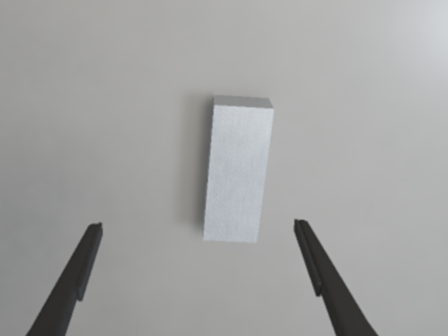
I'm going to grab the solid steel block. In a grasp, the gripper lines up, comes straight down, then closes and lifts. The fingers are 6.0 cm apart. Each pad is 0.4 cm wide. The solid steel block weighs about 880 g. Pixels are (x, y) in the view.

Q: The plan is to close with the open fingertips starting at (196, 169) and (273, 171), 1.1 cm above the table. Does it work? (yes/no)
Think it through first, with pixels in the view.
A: Way in: clear.
The fingers overlap it by 1.3 cm from their tips.
Width at the pads: 4.2 cm
Once gripped, the pads press on it head-on.
Weight: about 880 g
Center of mass: (235, 170), 0.1 cm horizontally from the middle of where it's gripped
The pads can hold that.
Answer: yes
